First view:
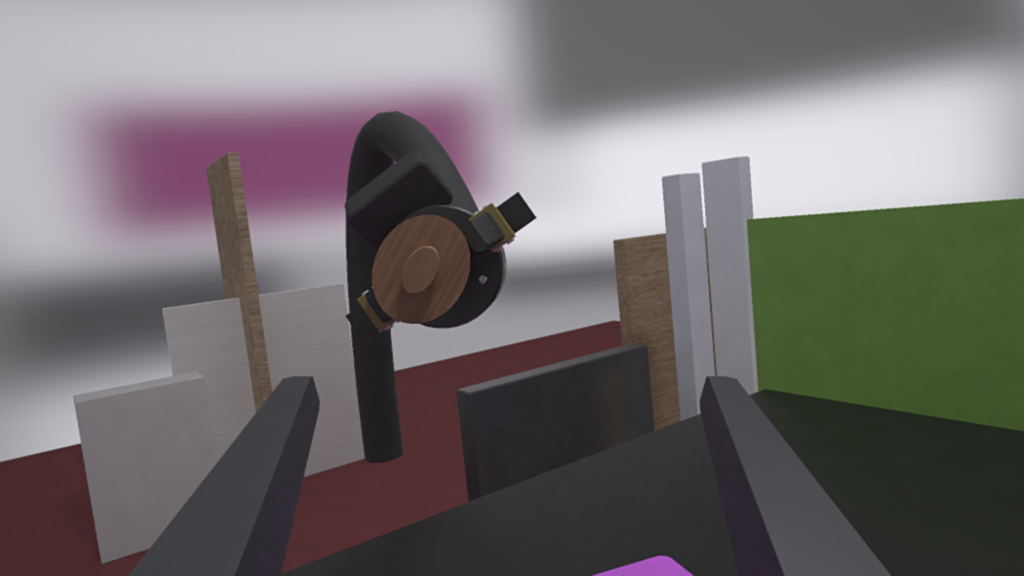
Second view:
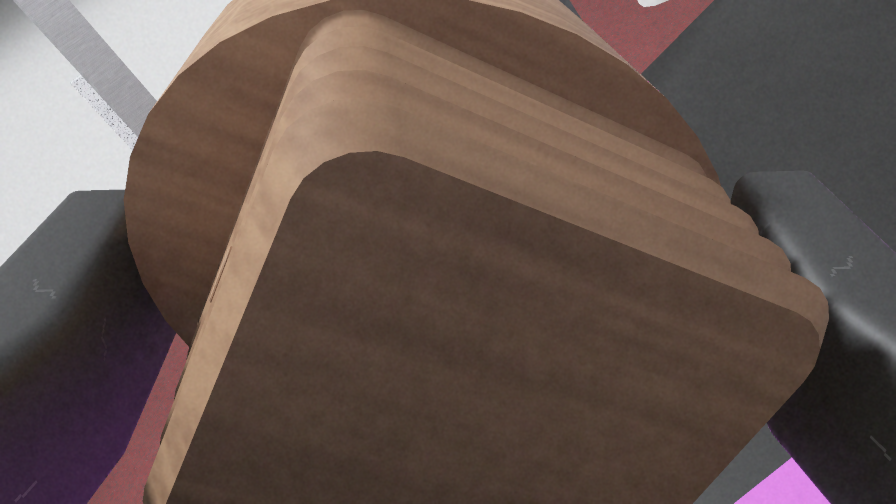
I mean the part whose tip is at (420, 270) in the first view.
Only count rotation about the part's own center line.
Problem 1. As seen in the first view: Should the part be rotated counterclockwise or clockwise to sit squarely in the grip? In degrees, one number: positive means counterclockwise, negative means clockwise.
-27

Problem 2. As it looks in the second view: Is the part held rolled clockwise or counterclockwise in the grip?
Clockwise

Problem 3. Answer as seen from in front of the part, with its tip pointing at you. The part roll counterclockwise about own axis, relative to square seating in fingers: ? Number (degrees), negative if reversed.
27

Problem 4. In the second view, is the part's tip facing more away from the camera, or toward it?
Away
